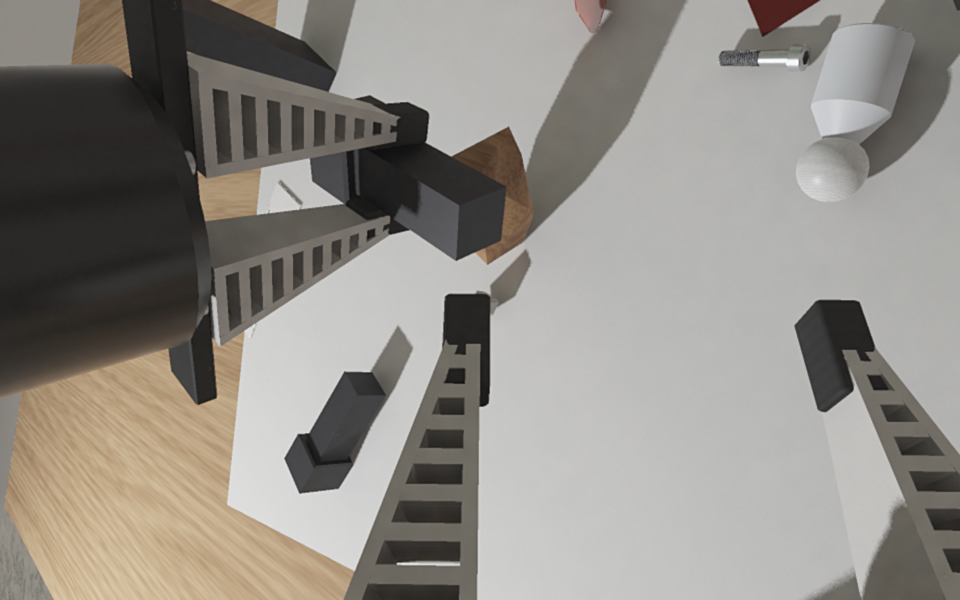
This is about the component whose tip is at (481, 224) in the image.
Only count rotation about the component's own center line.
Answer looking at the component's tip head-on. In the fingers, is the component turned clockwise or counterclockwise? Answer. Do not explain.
Counterclockwise
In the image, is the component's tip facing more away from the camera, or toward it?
Toward
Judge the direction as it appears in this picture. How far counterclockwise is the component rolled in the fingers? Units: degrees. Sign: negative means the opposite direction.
7.5
